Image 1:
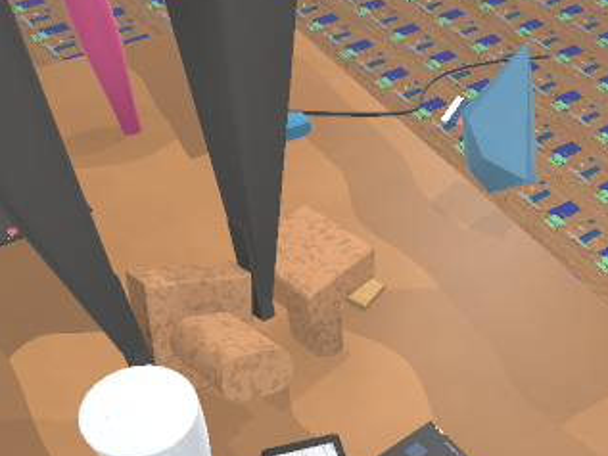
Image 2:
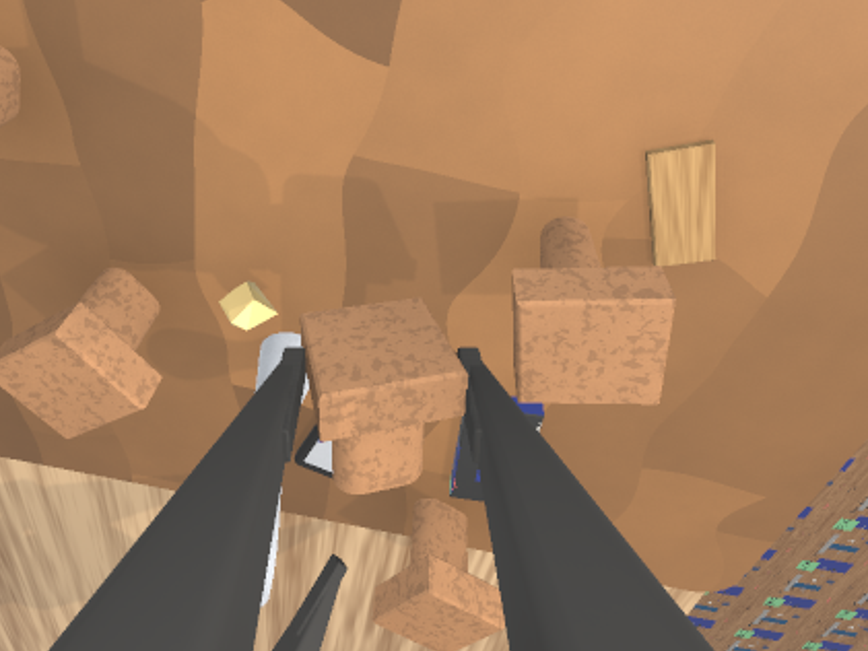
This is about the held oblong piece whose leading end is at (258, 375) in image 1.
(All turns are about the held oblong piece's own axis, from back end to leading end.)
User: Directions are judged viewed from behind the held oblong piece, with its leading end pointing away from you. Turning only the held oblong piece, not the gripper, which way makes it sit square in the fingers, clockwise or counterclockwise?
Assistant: clockwise

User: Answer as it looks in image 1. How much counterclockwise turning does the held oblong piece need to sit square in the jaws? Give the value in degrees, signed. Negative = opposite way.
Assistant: 14
